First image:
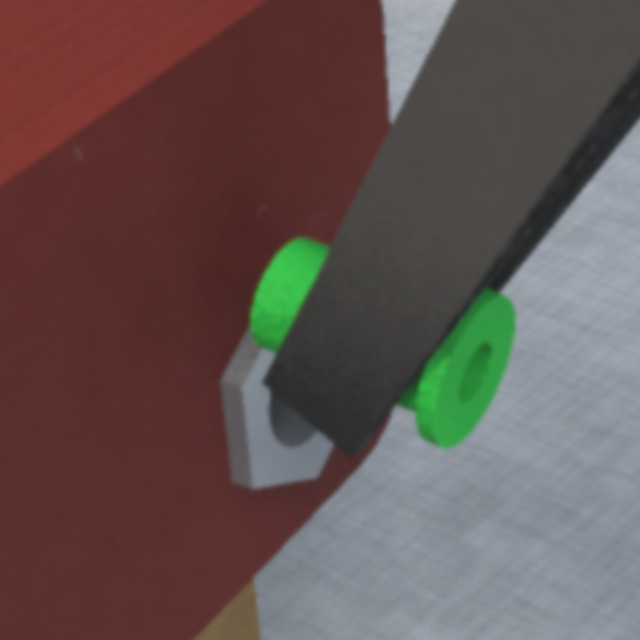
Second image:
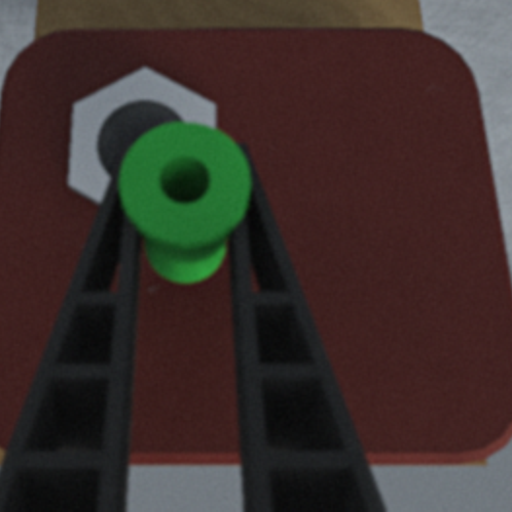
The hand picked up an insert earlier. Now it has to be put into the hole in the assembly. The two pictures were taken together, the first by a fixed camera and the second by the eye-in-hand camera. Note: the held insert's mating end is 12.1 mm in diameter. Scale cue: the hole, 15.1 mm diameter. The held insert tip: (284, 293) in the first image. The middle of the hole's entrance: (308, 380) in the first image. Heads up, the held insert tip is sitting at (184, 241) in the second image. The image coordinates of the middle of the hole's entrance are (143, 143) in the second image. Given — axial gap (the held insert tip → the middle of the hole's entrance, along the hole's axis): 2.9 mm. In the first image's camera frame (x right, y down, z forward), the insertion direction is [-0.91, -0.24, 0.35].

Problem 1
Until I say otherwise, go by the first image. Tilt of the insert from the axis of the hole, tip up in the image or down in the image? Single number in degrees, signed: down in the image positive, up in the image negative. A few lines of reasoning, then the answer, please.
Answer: Tip at (284, 293)
20 mm back along its center line: (455, 364)
If it were straight, that would be at (456, 343)
The difference has a component of 20.2 px down in the image
At about 10.13 px/mm, that's 20.2 / 10.13 = 2.0 mm
Its rear end leans asin(2.0 / 20) = 6° that way, so its tip points up in the image
Answer: -6
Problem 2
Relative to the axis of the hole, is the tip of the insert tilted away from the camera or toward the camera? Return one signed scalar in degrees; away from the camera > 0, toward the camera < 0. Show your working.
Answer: If it were straight, the insert would be seen about 60° from end-on
It's seen about 65° from end-on
Its rear end leans 65 - 60 = 5° away from the camera, so its tip points toward the camera
Answer: -5
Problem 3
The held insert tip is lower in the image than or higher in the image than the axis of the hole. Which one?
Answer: higher
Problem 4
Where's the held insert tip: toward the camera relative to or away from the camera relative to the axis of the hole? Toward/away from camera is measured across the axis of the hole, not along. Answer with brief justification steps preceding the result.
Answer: The first image: tip at (284, 293), hole at (308, 380)
The second image: tip at (184, 241), hole at (143, 143)
Let g be the gap along the axis, d the offset away from the first image's camera, and s the offset downward in the first image
s ≈ -8.1 mm
In the first image it looks -4.9 mm out along the axis: 0.88 g + 0.48 d + 0.01 s = -4.9
In the second image it looks 3.9 mm across the axis (right is positive): -0.65 d + 0.76 s = 3.9
Solving: g = 3.0 mm, d = -15.5 mm
Answer: toward
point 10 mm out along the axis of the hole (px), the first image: (387, 404)
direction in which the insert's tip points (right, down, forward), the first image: [-0.90, -0.35, 0.28]
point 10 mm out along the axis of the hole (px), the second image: (140, 121)
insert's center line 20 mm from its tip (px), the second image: (184, 187)
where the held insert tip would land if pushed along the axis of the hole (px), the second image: (185, 245)
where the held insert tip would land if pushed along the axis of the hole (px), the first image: (261, 286)
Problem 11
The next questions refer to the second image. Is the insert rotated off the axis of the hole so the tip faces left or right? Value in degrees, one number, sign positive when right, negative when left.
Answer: -1
